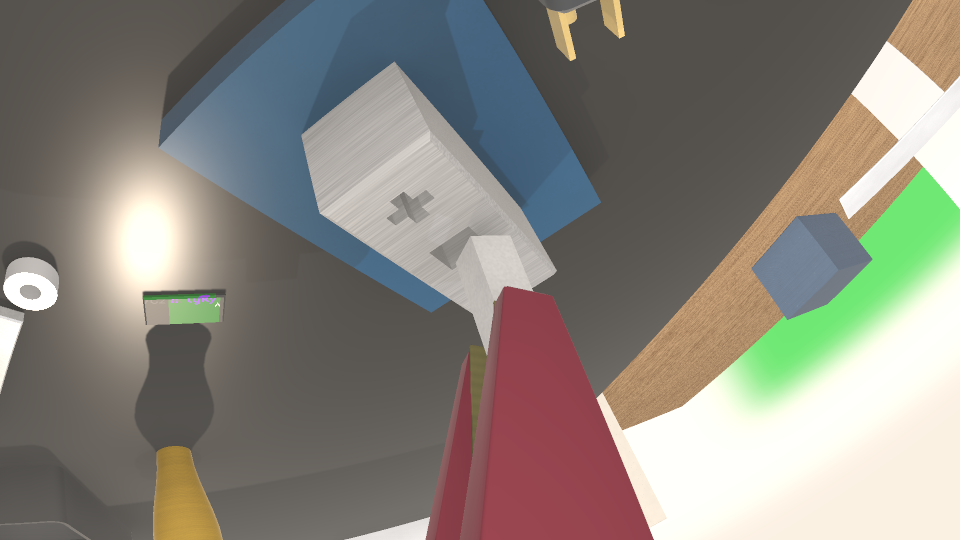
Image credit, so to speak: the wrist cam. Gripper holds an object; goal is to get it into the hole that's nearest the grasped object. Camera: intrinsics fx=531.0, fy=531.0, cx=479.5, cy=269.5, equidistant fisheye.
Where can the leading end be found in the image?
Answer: [482, 249]
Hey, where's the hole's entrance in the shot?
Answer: [460, 249]
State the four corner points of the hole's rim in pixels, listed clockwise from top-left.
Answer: [429, 252], [468, 226], [489, 245], [452, 270]
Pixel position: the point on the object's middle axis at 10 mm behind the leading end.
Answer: [495, 285]
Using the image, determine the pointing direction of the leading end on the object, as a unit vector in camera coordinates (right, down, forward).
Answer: [-0.29, -0.81, 0.51]
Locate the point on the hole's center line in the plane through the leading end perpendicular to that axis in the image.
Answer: [465, 261]
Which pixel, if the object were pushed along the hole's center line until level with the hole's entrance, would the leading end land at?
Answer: [476, 237]
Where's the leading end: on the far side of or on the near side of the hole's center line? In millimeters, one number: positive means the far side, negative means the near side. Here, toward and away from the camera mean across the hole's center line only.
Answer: -1.4
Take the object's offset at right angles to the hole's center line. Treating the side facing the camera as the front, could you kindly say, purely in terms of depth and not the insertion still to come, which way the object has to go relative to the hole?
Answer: Toward the back
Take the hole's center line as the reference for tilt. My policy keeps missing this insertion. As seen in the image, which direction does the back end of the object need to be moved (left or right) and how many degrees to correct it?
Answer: Right, 5 degrees
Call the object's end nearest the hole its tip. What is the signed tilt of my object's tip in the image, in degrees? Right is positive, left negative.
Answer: 5°
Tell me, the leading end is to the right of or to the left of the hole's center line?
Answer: Right
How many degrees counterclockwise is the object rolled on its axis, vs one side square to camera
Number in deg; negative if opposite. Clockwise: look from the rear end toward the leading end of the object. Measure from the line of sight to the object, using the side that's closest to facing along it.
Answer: -33
